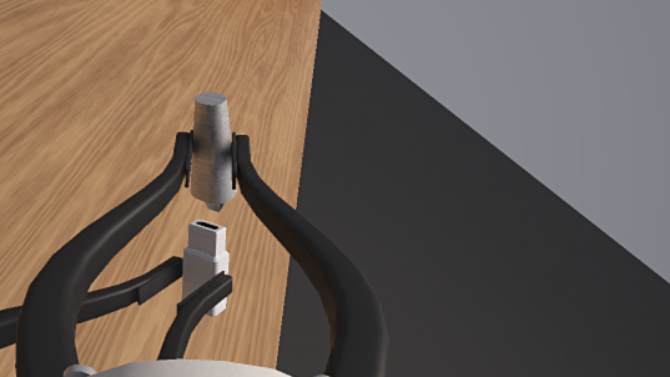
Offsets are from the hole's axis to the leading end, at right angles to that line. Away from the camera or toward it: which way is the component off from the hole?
away
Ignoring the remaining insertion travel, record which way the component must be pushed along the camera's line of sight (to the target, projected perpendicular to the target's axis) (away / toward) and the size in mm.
Toward, 3 mm
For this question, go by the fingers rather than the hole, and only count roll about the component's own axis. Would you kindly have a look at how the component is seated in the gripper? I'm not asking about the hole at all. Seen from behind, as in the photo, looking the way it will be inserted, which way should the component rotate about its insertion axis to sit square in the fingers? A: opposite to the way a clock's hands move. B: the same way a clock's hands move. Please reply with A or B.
A
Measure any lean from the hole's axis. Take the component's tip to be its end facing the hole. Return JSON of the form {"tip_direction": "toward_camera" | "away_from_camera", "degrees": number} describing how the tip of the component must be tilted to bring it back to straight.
{"tip_direction": "toward_camera", "degrees": 15}
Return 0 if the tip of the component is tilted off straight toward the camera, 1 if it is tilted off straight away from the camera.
1
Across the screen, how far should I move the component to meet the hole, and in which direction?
2 mm to the left
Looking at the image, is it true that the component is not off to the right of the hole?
No
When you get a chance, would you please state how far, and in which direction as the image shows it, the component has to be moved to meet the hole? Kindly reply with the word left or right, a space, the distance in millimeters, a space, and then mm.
left 2 mm
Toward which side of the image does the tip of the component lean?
Right
